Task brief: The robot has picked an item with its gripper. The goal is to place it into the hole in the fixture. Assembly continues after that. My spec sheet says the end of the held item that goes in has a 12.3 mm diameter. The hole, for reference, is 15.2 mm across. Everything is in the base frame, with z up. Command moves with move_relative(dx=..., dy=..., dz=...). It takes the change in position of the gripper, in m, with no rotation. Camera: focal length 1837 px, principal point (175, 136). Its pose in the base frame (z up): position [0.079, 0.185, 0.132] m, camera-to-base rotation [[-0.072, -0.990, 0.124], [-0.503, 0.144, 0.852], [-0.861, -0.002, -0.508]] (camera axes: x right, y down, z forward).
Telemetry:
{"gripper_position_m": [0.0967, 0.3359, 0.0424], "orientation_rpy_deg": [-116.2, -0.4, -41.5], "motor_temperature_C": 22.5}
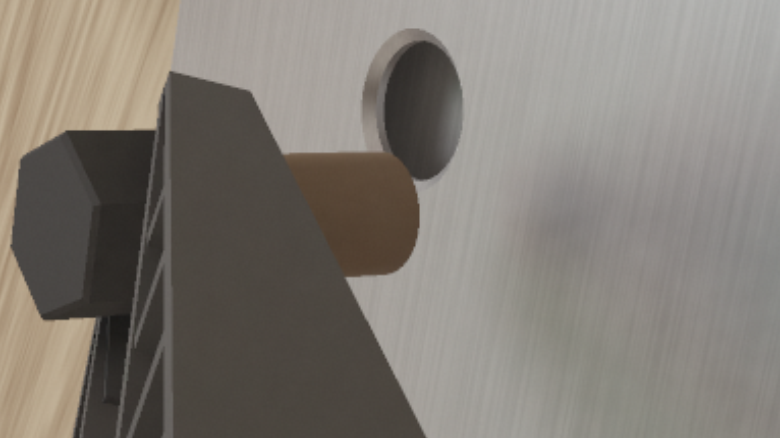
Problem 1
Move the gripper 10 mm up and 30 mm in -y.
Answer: move_relative(dx=0.0000, dy=-0.0300, dz=0.0100)
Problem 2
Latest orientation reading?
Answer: [-116.2, -0.4, -41.5]
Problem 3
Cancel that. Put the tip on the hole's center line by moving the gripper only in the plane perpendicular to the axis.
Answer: move_relative(dx=0.0118, dy=0.0086, dz=0.0000)
